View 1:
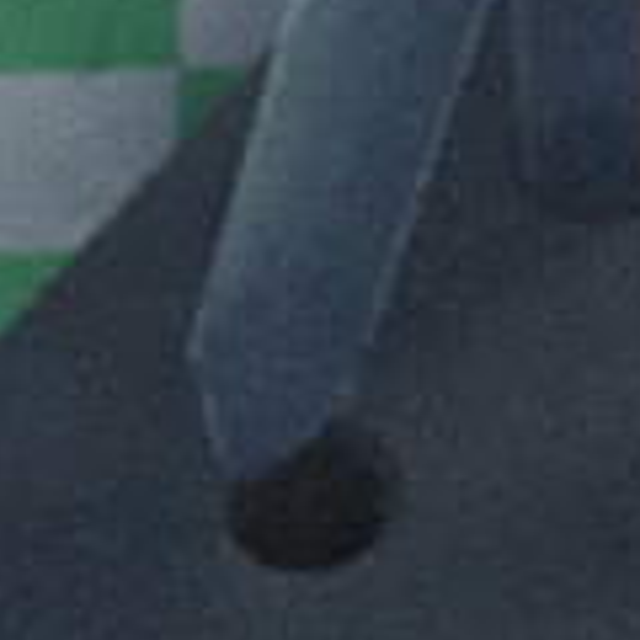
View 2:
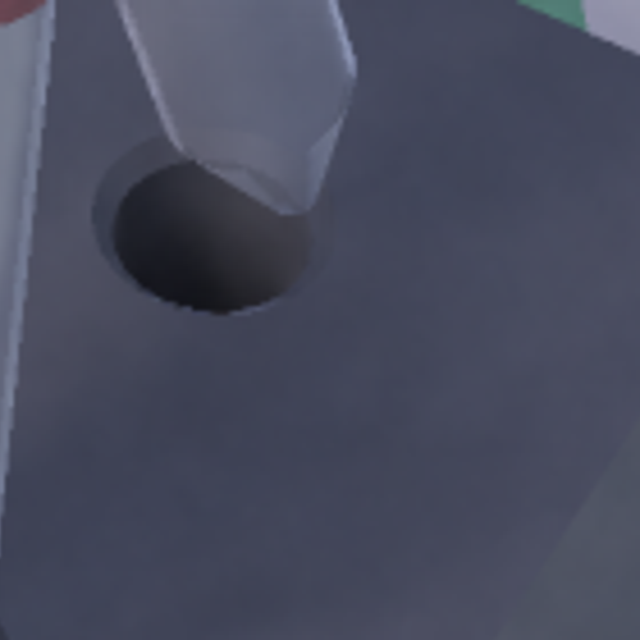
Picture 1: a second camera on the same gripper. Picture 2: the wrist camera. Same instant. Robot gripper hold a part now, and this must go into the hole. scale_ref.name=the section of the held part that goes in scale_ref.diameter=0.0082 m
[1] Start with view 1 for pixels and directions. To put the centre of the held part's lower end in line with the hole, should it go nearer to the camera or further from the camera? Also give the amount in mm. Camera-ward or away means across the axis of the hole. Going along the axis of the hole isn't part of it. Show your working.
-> View 1: leading end at (239, 468), hole at (304, 495)
View 2: leading end at (294, 195), hole at (214, 219)
Let g be the gap along the axis, d the offset away from view 1's camera, and s the offset to the right in view 1
s ≈ -3.1 mm
In view 1 it looks 1.9 mm out along the axis: 0.64 g + 0.77 d + 0.01 s = 1.9
In view 2 it looks 1.4 mm out along the axis: 0.68 g - 0.67 d - 0.28 s = 1.4
Solving: g = 1.8 mm, d = 1.0 mm
Final answer: nearer, 1.0 mm

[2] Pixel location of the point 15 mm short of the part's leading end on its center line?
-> (306, 260)

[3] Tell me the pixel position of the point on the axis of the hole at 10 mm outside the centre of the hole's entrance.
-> (281, 366)

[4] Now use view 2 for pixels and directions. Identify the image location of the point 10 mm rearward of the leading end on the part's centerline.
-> (243, 49)

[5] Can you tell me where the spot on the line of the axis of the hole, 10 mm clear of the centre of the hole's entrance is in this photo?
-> (242, 51)

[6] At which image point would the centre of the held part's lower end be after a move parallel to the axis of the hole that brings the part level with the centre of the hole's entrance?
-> (289, 225)

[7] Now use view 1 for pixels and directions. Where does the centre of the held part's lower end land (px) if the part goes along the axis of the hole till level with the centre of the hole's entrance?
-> (244, 490)

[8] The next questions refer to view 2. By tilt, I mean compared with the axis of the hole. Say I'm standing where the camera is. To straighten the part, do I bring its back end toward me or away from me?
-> Away

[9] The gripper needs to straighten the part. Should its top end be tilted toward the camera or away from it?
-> away
